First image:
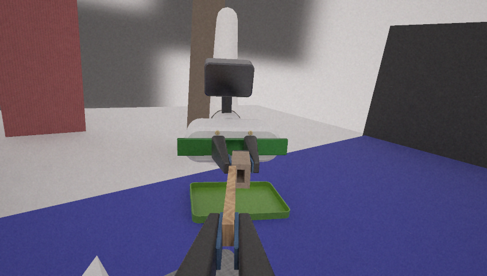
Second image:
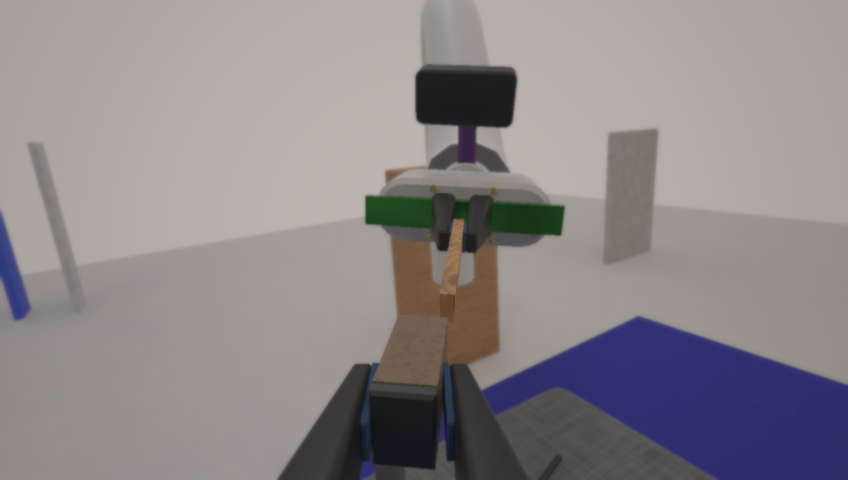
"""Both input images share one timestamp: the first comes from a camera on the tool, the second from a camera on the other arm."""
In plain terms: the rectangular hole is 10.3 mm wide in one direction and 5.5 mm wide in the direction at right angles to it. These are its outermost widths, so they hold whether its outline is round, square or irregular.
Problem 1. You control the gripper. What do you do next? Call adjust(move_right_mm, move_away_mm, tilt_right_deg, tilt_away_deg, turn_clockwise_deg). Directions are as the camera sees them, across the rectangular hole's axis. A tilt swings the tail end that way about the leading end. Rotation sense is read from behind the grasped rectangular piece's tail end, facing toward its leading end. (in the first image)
adjust(5.9, 7.4, 0, 4, 2)

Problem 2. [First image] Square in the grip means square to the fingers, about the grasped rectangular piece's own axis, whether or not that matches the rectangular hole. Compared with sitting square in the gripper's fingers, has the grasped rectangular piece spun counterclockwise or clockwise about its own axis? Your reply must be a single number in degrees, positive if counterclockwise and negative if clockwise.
0

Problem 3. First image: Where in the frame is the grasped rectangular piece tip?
[232, 172]

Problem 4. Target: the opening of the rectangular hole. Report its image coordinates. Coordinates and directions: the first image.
[240, 176]

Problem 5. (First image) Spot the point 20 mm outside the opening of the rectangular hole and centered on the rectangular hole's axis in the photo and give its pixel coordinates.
[241, 188]

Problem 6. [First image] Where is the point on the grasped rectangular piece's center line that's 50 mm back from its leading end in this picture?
[230, 205]

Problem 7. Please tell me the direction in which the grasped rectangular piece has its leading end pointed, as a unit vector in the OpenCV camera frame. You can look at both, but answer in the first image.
[-0.02, -0.18, 0.98]

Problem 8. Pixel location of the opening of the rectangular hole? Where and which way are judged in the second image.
[422, 345]

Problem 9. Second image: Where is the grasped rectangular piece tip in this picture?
[446, 307]

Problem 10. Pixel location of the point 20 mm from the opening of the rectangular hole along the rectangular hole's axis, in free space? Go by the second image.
[430, 314]

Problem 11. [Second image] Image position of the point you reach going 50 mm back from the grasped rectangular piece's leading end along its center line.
[455, 248]

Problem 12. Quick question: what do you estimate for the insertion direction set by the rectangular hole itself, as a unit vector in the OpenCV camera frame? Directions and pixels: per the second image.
[-0.12, 0.28, -0.95]

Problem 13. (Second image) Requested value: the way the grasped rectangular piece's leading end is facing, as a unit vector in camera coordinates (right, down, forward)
[-0.12, 0.34, -0.93]

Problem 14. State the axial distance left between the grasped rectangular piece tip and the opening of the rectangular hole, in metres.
0.0107 m

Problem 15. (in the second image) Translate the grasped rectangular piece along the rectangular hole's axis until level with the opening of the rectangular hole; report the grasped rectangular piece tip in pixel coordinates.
[444, 324]

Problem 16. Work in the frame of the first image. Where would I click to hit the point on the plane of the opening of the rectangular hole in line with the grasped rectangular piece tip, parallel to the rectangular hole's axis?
[232, 166]

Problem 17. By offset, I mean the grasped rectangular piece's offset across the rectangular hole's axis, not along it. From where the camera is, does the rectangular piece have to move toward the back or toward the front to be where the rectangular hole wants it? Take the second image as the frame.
back

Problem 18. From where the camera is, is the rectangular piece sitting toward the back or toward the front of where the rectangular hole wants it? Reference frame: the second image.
front
